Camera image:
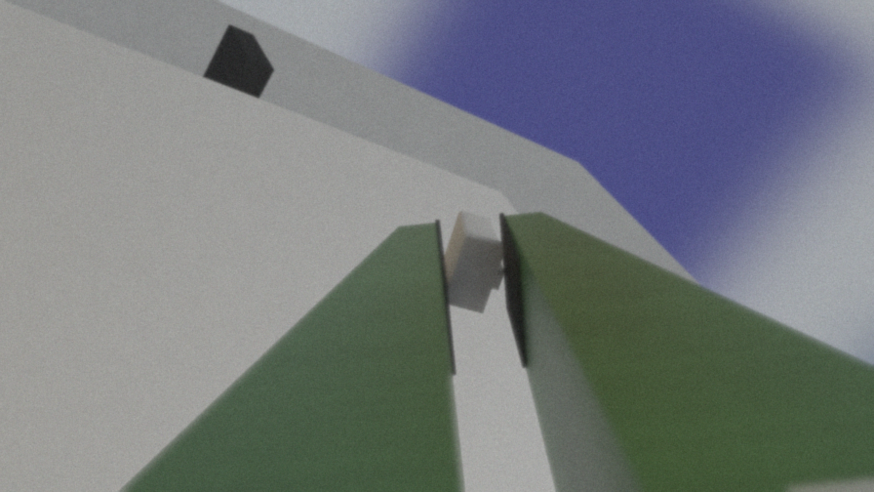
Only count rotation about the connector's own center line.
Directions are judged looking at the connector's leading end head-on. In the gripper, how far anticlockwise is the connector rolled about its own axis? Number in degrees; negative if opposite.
23
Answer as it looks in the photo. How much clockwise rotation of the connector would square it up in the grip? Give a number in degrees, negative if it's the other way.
-23
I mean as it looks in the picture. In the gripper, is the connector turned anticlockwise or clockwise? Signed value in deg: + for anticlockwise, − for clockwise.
-23
